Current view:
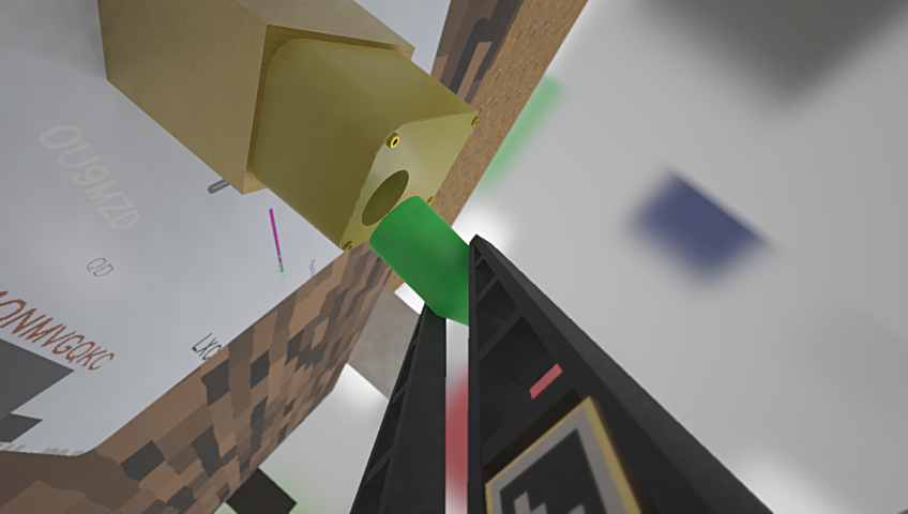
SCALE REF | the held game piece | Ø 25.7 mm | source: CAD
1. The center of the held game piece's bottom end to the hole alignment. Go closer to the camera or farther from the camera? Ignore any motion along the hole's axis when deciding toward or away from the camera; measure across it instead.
Farther
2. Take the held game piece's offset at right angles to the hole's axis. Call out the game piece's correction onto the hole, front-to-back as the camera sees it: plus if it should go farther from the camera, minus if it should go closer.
+12.3 mm
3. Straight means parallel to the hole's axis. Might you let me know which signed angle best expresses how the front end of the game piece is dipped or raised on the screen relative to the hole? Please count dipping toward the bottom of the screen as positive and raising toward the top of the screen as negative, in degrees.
-6°
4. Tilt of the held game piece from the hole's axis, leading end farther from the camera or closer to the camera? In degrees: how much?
Closer, 1°
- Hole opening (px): [386, 198]
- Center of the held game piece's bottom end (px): [395, 221]
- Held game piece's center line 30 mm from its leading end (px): [453, 280]
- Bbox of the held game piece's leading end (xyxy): [369, 196, 419, 245]
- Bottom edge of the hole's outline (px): [364, 225]
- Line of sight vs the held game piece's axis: 75°
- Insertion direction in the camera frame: [-0.77, -0.63, 0.07]
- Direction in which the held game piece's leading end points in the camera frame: [-0.70, -0.71, 0.05]
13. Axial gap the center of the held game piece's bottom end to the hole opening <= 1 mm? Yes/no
No
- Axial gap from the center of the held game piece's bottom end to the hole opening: 12.3 mm
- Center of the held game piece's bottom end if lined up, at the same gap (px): [409, 217]
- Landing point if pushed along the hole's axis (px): [369, 200]
